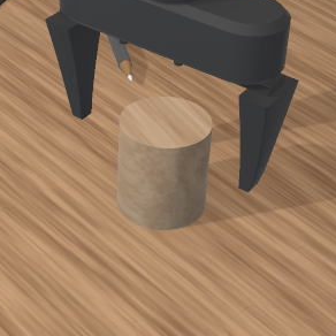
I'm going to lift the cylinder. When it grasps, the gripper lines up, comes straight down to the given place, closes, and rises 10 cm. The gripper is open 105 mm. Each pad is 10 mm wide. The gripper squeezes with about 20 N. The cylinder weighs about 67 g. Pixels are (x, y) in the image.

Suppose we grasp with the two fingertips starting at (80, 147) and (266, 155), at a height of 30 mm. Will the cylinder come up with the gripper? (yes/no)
yes
